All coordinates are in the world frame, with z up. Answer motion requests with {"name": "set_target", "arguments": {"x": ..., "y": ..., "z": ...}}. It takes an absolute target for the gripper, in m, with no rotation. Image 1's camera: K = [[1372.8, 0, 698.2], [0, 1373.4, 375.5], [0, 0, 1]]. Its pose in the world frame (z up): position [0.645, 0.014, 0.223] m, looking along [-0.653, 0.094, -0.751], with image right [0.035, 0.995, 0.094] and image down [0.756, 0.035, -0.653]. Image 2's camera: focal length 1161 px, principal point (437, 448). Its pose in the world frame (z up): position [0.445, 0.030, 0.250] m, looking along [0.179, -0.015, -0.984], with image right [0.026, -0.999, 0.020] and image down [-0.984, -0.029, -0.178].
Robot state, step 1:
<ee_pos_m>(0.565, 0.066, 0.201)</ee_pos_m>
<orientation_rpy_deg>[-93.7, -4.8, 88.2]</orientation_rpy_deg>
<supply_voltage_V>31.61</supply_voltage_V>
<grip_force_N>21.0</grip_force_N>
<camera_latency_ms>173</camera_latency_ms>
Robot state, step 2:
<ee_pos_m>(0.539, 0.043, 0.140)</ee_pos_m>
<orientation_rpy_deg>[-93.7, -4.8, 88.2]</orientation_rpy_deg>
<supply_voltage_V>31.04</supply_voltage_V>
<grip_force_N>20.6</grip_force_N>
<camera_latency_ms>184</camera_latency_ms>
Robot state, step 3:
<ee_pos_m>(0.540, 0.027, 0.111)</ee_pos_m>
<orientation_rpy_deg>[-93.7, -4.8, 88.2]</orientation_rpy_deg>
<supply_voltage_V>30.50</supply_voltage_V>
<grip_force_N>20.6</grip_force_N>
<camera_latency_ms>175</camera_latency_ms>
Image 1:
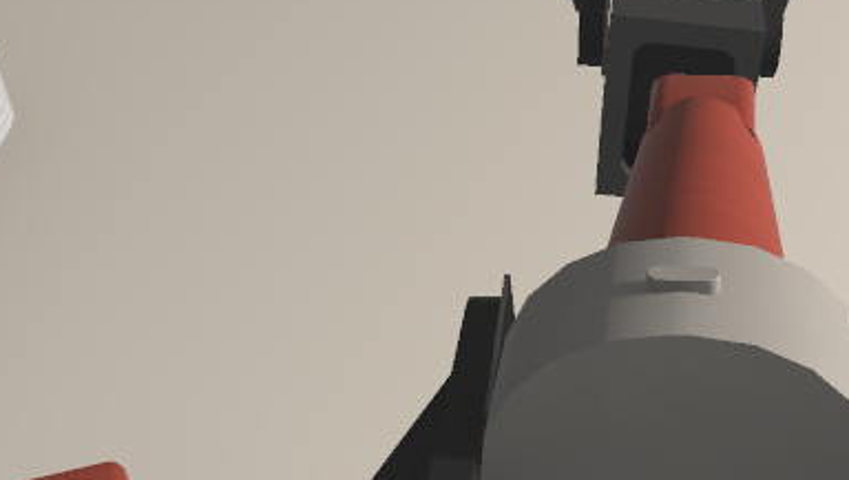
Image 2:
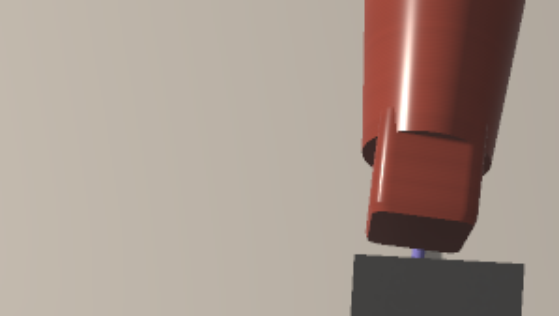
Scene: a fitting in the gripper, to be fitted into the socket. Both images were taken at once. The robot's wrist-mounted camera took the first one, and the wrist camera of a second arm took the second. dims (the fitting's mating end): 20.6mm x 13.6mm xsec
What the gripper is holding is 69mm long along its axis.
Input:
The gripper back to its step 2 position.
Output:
{"name": "set_target", "arguments": {"x": 0.539, "y": 0.043, "z": 0.140}}
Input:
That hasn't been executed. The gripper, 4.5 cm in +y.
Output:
{"name": "set_target", "arguments": {"x": 0.540, "y": 0.072, "z": 0.111}}
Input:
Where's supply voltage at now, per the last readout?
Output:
30.50 V
